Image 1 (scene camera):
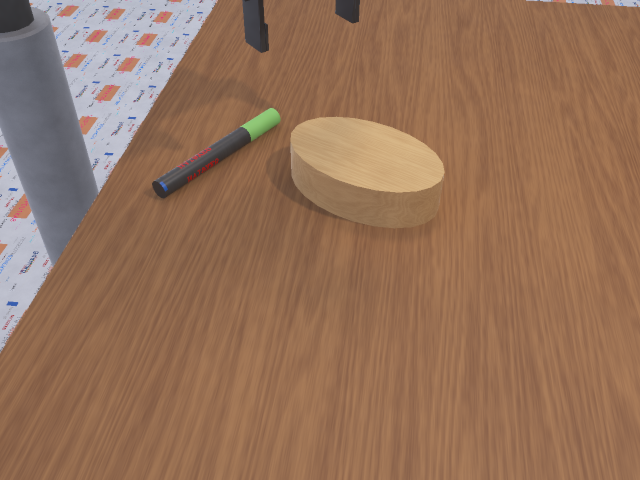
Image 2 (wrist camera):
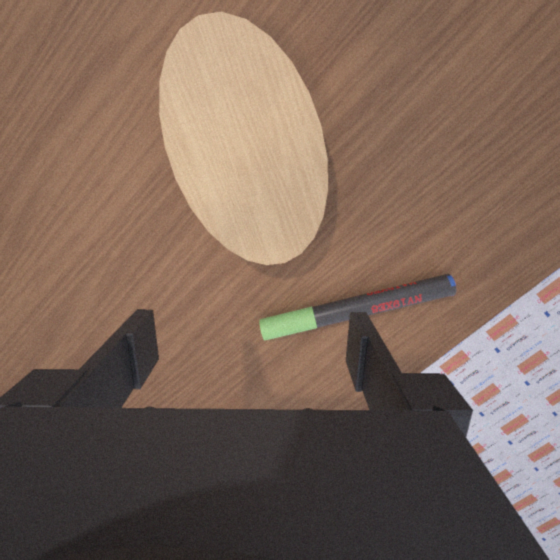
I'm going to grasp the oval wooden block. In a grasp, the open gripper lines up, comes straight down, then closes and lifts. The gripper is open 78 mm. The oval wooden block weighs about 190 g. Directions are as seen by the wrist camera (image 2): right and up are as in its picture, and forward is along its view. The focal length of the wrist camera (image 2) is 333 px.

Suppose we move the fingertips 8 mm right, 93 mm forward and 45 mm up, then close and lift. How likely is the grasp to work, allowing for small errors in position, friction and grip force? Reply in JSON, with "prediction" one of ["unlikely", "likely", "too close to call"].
{"prediction": "unlikely"}

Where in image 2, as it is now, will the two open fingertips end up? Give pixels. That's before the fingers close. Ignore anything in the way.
[218, 247] and [331, 248]

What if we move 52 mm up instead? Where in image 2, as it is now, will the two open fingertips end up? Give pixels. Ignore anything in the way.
[156, 207] and [347, 209]

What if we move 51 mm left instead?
[31, 334] and [222, 337]

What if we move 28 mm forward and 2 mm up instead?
[178, 320] and [335, 322]

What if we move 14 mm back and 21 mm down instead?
[143, 397] and [354, 399]

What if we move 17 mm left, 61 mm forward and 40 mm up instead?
[165, 250] and [297, 252]

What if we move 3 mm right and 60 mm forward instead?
[198, 318] and [331, 319]

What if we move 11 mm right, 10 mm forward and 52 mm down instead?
[190, 450] and [368, 452]

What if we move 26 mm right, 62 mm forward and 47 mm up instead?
[239, 239] and [370, 240]
